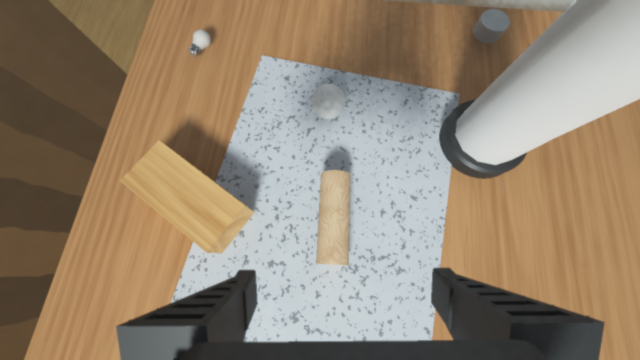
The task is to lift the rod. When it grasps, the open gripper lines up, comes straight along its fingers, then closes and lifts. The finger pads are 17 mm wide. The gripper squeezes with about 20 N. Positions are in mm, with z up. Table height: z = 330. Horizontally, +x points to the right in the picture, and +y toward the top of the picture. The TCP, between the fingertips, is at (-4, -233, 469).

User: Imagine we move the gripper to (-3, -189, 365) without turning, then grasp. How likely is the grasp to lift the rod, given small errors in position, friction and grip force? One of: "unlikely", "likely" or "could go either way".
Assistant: unlikely

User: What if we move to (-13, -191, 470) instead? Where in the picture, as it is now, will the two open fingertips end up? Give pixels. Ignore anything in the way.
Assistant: (244, 208) and (405, 205)

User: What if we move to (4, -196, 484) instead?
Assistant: (269, 211) and (448, 209)

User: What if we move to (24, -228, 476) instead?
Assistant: (310, 279) and (492, 277)

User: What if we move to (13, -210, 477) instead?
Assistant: (288, 241) and (463, 238)
